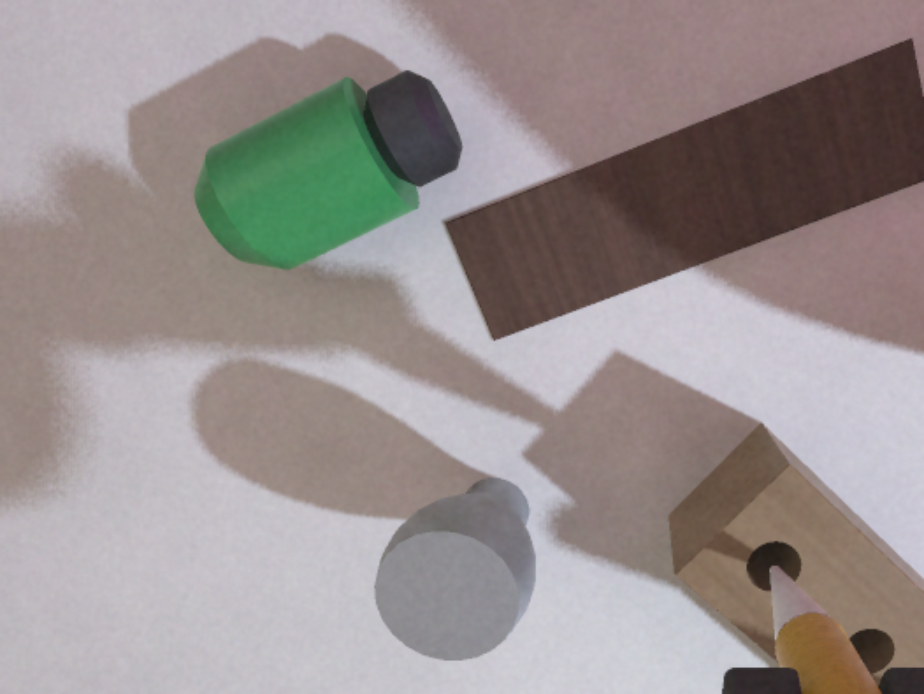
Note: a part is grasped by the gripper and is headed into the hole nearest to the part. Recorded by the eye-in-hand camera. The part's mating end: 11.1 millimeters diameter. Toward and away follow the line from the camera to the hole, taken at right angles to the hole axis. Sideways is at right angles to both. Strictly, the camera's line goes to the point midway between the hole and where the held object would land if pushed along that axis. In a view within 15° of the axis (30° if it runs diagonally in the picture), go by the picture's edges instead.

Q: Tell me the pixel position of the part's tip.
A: [774, 570]
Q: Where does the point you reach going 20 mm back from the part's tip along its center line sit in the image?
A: [792, 607]
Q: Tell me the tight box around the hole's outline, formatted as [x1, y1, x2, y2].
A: [746, 541, 801, 591]
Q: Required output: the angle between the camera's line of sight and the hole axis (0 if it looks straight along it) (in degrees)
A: 26°
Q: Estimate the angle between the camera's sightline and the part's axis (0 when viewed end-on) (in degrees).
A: 22°
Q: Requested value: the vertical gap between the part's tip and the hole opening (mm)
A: 1.3 mm
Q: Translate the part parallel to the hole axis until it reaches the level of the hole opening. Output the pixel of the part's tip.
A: [773, 567]
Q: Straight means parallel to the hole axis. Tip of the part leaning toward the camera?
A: No
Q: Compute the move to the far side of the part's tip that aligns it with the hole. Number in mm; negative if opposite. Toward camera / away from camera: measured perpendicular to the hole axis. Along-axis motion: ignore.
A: -0.2
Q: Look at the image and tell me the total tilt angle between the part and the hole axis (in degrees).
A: 5°
